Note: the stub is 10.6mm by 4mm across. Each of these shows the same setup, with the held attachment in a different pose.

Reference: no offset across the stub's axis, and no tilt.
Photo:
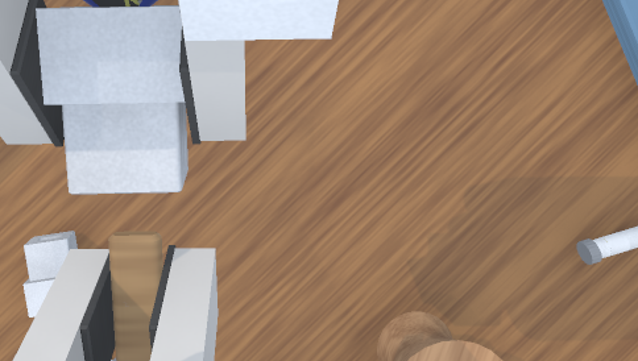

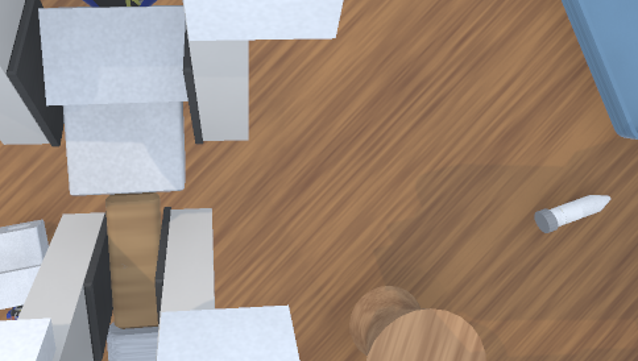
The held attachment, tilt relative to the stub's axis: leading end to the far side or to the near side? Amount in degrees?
near side, 0.2°
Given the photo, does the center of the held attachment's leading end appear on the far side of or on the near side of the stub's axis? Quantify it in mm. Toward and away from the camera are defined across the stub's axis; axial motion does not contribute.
near side, 0.1 mm
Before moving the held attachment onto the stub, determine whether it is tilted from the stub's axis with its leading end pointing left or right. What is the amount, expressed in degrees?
left, 0.4°
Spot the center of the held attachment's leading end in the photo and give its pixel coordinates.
(131, 181)
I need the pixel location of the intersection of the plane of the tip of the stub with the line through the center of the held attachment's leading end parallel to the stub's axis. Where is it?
(132, 193)
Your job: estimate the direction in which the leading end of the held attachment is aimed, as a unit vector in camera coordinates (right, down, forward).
[0.02, 0.98, 0.18]

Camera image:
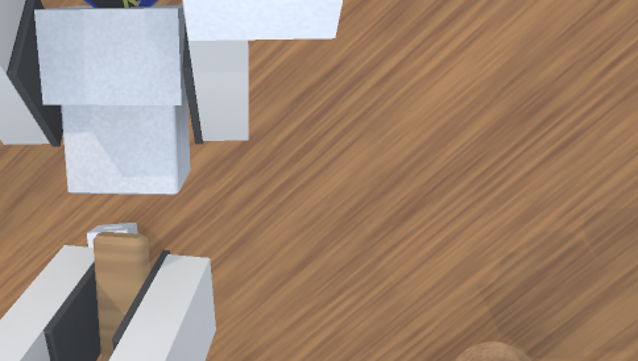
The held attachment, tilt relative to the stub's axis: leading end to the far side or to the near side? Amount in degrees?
far side, 1.1°
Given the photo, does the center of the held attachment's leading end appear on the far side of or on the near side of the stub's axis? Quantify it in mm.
far side, 6.7 mm
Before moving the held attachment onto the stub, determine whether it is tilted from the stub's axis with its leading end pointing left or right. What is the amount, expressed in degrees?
0.0°
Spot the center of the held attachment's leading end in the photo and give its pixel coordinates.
(132, 181)
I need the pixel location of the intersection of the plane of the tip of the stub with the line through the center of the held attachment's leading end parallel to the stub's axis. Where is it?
(134, 219)
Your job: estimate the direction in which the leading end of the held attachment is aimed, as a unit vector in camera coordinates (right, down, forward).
[0.01, 0.98, 0.20]

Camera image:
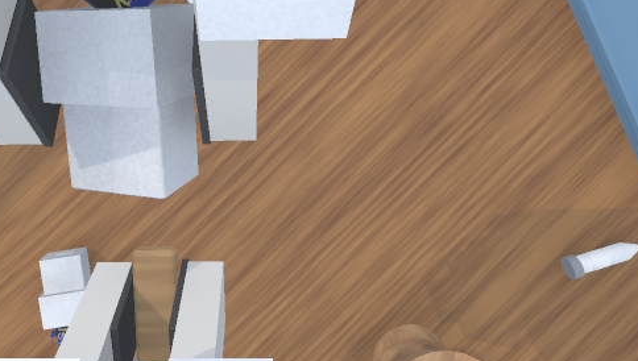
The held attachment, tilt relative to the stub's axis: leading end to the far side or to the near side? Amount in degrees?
far side, 2.7°
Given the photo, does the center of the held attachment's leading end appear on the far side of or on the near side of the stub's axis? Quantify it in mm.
near side, 16.4 mm
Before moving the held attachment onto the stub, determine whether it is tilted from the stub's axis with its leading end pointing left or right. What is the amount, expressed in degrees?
right, 2.0°
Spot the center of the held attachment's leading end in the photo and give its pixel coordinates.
(136, 181)
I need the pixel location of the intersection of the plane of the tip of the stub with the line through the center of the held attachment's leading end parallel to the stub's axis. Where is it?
(141, 282)
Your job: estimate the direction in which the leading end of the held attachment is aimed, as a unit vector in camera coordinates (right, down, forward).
[0.04, 0.98, 0.21]

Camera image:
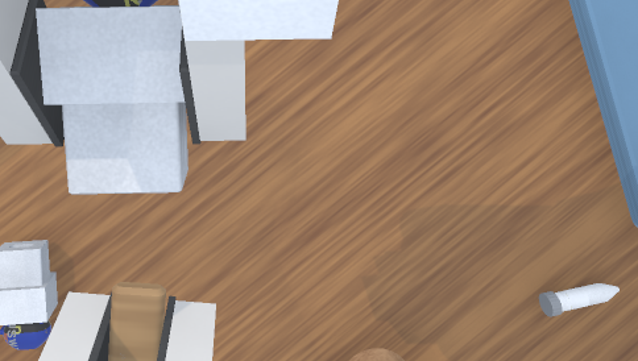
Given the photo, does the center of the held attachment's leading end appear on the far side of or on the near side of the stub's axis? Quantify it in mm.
far side, 3.6 mm
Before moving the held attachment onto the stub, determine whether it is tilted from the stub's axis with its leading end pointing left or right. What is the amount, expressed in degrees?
right, 6.3°
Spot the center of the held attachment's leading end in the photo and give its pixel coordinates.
(131, 181)
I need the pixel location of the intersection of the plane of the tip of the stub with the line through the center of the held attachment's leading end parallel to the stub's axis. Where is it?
(126, 276)
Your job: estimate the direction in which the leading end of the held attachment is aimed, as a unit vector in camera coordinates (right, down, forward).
[0.02, 0.98, 0.18]

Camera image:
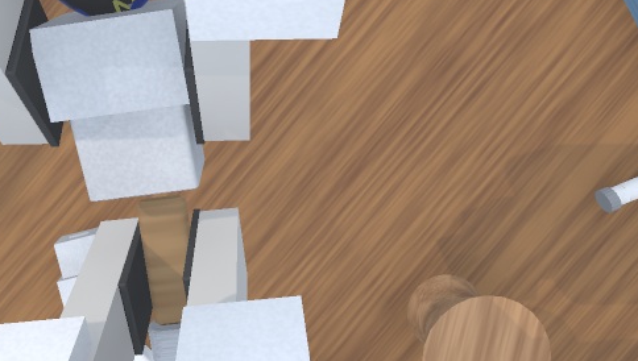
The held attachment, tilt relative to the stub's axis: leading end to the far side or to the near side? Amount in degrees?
far side, 5.8°
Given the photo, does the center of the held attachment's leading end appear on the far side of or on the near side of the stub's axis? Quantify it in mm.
near side, 5.4 mm
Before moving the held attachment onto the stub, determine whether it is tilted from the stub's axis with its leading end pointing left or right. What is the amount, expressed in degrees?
right, 3.0°
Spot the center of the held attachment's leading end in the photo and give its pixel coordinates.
(150, 179)
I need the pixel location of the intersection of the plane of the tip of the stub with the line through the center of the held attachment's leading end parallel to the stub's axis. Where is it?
(154, 208)
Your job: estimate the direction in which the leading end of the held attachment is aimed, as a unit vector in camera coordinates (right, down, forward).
[0.15, 0.95, 0.29]

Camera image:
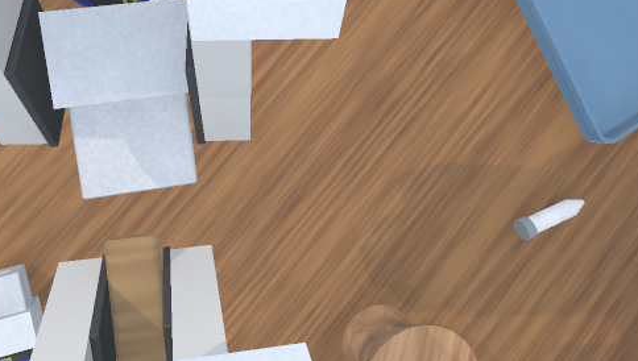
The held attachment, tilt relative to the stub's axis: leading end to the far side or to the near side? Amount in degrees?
near side, 0.1°
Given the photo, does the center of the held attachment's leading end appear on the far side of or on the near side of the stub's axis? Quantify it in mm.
far side, 2.2 mm
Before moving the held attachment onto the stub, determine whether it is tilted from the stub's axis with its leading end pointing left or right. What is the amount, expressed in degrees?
right, 2.0°
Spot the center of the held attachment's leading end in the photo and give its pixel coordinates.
(141, 181)
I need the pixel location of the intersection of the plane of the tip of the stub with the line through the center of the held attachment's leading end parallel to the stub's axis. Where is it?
(146, 229)
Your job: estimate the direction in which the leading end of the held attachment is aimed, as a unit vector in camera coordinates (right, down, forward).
[0.10, 0.98, 0.16]

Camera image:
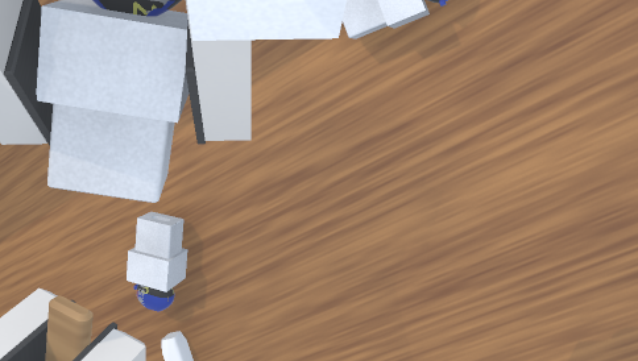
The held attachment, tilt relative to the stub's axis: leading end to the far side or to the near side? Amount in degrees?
far side, 0.5°
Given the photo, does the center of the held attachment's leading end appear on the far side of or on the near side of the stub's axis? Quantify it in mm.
far side, 0.5 mm
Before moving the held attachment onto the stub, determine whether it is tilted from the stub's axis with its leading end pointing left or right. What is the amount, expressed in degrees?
left, 0.7°
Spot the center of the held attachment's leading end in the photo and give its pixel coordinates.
(110, 180)
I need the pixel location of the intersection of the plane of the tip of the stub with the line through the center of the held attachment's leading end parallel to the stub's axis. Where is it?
(99, 303)
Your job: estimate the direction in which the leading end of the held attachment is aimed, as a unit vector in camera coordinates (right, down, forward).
[-0.16, 0.95, 0.27]
